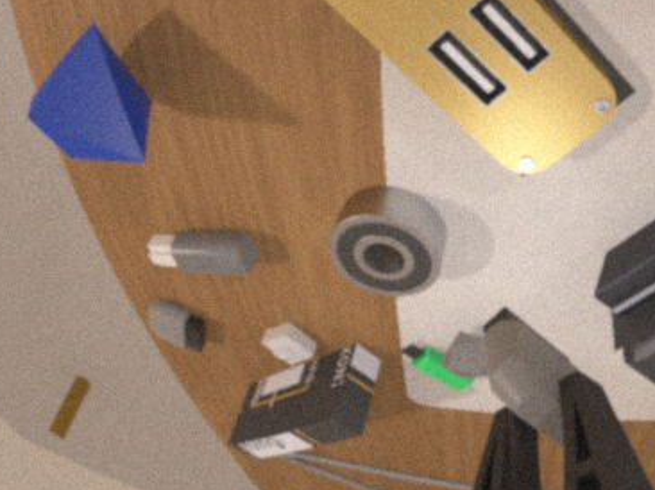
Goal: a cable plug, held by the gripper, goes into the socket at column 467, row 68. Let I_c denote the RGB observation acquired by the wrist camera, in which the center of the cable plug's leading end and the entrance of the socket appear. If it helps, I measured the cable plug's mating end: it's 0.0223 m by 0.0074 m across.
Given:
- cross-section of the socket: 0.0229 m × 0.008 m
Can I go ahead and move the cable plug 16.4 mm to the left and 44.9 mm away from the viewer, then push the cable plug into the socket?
No. That move goes the wrong way. Swing the cable plug's tail end 8° to the left and 20° away from the viewer, pivoting on its leading end. Move the cable plug 16.4 mm to the left and 44.9 mm toward the viewer. Then push it straight in.

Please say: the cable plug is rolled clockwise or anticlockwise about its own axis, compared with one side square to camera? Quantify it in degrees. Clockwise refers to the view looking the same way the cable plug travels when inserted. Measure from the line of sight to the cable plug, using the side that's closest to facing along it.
Anticlockwise, 27°
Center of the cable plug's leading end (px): [526, 343]
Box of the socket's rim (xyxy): [426, 28, 508, 106]
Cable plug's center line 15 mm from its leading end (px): [539, 379]
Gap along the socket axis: 51.7 mm
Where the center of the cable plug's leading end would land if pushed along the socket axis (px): [521, 208]
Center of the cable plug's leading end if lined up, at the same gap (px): [450, 183]
